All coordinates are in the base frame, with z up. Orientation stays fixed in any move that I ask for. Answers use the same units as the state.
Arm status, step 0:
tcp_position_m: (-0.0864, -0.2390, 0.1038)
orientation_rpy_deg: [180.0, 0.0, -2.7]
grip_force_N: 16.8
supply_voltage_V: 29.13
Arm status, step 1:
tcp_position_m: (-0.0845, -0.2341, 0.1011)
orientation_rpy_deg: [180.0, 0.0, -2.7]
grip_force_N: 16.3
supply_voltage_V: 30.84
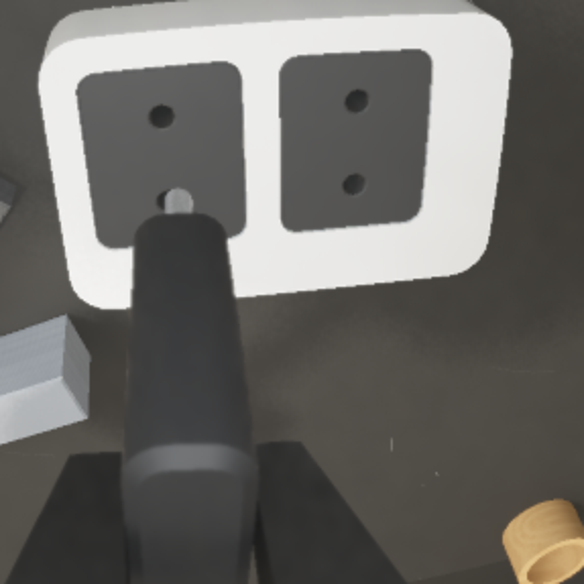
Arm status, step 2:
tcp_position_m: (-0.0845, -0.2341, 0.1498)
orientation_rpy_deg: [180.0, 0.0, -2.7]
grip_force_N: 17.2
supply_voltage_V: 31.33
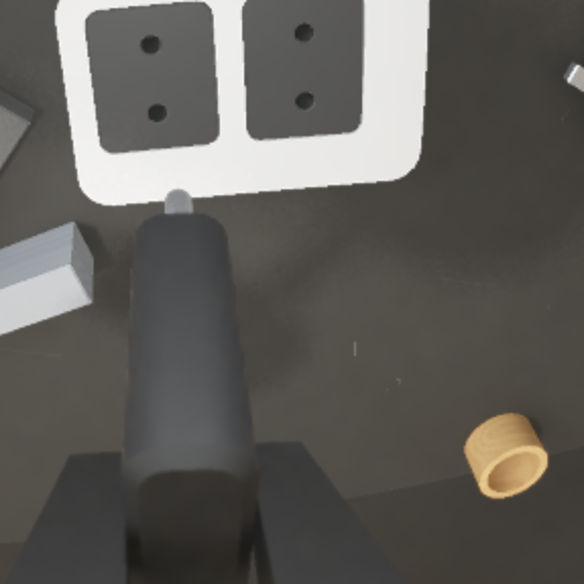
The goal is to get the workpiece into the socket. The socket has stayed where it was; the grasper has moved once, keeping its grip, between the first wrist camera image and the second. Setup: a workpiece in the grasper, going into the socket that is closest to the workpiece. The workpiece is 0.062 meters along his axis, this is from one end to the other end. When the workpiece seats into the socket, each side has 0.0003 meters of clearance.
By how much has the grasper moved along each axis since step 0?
(0.0019, 0.0049, 0.0460)
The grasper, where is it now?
(-0.0845, -0.2341, 0.1498)
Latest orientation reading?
[180.0, 0.0, -2.7]
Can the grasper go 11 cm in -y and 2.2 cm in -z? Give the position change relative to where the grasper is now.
(0.0000, -0.1100, -0.0220)
